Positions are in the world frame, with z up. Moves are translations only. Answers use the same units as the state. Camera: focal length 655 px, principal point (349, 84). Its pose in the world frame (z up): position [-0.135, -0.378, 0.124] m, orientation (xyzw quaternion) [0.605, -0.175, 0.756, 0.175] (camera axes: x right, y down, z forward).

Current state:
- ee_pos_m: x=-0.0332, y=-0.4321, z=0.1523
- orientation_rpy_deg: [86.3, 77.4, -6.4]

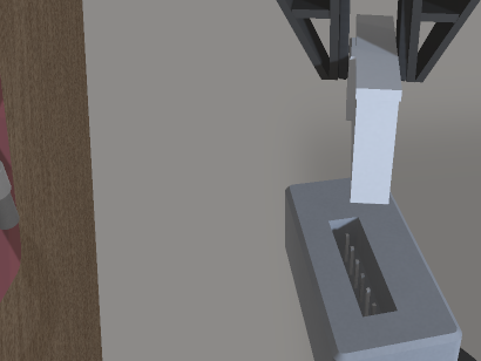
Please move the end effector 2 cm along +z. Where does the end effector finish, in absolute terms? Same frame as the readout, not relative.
x=-0.0332, y=-0.4321, z=0.1723

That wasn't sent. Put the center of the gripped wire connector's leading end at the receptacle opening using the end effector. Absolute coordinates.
x=-0.0332, y=-0.4592, z=0.1524
